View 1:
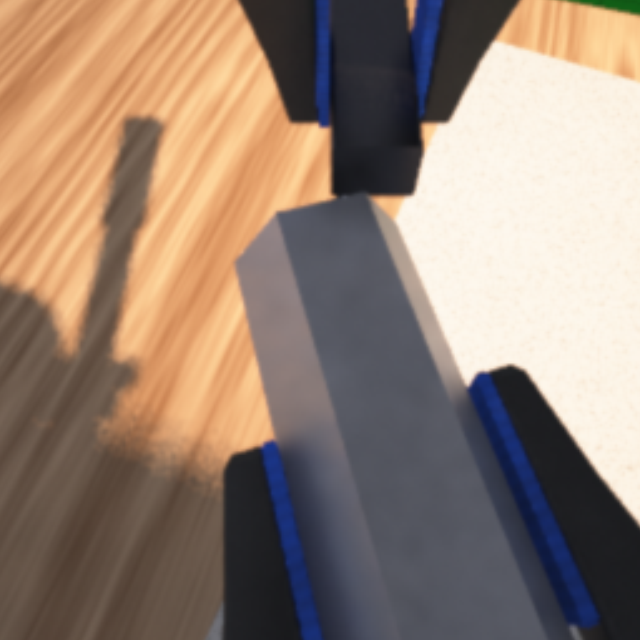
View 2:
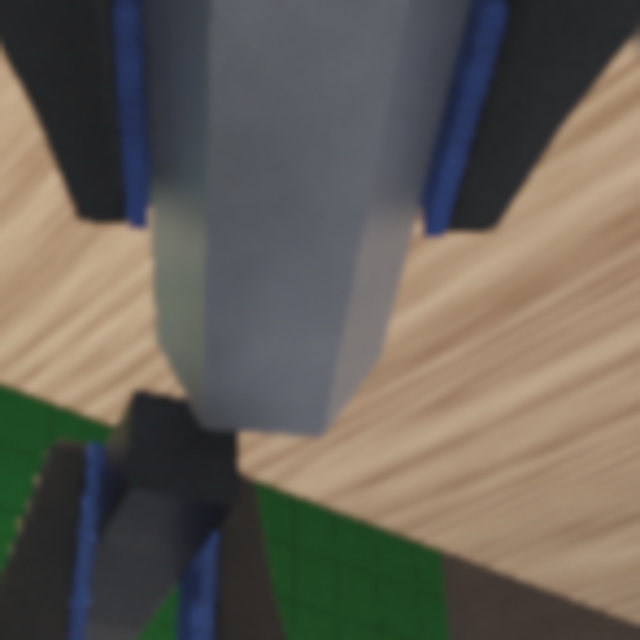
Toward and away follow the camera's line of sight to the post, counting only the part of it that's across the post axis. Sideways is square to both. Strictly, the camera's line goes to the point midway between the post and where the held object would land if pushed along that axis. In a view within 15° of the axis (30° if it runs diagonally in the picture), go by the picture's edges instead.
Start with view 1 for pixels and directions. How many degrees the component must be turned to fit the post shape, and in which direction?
26° clockwise
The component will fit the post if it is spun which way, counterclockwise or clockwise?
clockwise
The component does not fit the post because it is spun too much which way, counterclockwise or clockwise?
counterclockwise
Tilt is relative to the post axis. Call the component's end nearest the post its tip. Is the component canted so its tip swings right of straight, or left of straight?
Left
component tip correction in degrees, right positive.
17
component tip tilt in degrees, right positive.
-17
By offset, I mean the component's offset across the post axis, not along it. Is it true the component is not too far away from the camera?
No
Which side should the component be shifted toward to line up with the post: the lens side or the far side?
the lens side
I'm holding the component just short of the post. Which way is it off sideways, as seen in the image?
Left.
